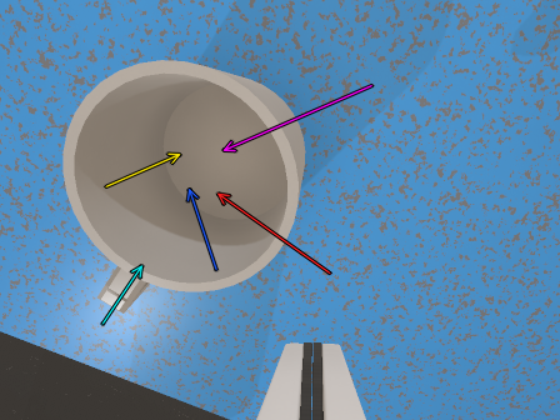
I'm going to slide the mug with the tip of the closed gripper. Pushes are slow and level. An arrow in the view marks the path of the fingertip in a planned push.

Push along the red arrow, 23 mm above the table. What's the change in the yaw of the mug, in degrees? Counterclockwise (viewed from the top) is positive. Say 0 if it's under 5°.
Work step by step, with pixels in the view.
The push goes from (330, 273) to (218, 194).
In the view, it goes mostly left.
The center of mass is at (209, 175). Projected to the push's height, it's at (214, 172).
The push's line passes below the center of mass.
Pushing left, below the center of mass, turns it clockwise.
Answer: -19
